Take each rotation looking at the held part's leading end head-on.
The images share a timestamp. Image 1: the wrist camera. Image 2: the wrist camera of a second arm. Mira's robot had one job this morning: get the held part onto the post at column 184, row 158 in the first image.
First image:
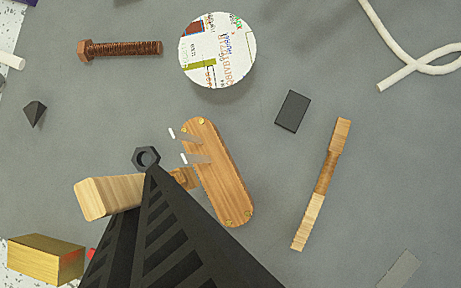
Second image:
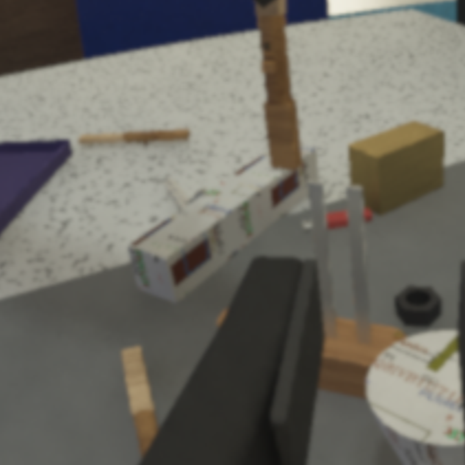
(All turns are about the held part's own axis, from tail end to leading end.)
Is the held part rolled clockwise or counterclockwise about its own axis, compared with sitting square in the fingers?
Counterclockwise
